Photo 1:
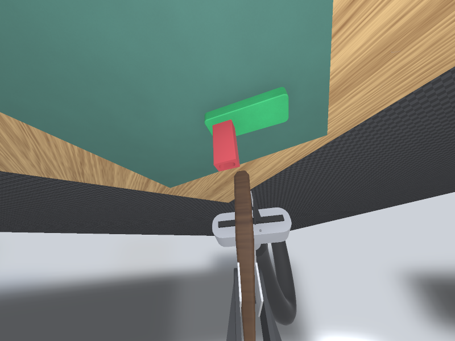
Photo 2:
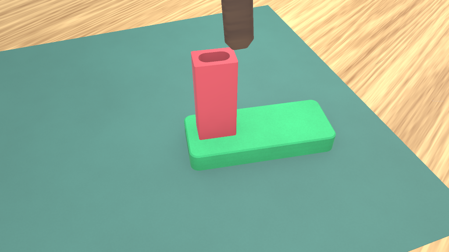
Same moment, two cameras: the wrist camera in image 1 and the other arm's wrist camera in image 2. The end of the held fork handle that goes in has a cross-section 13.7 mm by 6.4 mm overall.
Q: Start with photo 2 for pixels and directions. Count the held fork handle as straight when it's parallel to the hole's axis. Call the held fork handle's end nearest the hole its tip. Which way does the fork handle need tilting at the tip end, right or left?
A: Left
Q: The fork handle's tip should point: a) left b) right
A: a
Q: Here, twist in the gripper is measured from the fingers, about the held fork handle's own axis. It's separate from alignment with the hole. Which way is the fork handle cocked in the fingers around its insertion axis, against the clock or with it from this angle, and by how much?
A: Against the clock, 17°
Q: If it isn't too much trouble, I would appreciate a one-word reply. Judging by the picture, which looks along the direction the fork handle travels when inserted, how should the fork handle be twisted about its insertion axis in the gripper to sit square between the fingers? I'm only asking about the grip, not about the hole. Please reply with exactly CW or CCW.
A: CW
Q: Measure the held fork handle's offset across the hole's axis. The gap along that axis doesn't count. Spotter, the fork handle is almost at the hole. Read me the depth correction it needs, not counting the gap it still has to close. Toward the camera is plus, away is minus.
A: -2.6 mm
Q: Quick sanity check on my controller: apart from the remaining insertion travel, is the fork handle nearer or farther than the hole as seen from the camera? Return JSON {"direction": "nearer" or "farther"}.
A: {"direction": "nearer"}
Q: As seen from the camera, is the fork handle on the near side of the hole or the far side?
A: near
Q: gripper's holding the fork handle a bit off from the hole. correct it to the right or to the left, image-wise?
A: to the left
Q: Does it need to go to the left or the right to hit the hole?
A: left
